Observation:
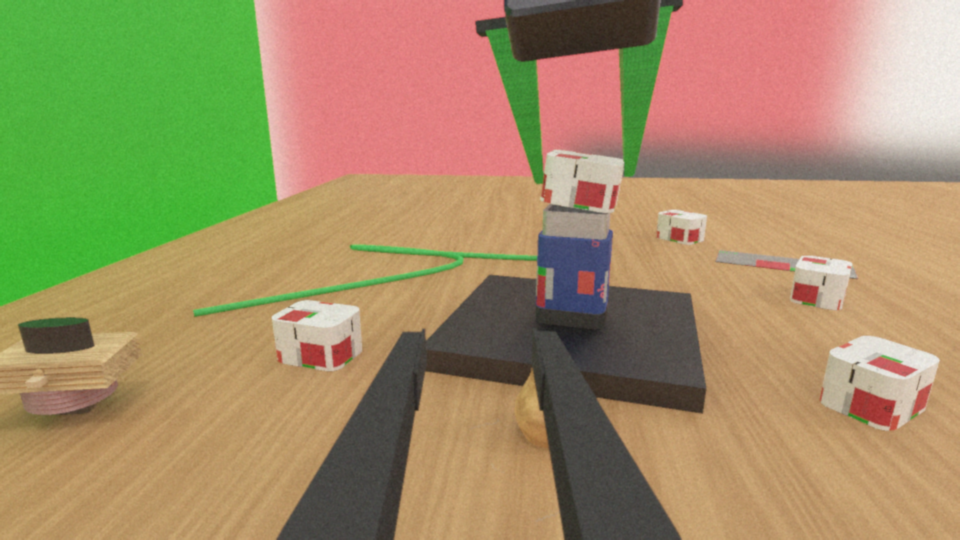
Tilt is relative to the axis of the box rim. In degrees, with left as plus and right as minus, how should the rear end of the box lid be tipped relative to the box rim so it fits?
+6°
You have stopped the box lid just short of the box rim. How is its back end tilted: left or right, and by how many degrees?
Right, 6°
